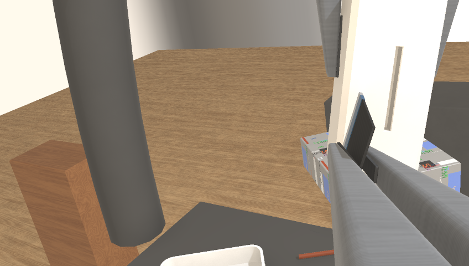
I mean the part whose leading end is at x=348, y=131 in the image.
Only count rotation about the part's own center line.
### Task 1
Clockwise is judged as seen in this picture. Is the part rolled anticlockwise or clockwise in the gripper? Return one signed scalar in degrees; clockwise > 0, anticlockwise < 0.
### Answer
10.0
